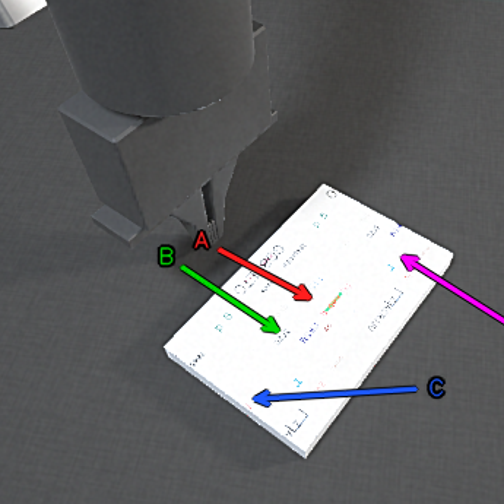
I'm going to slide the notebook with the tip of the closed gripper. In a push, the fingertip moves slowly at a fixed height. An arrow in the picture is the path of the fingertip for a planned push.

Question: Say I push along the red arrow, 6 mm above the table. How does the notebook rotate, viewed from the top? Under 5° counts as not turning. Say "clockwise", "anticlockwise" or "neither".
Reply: neither
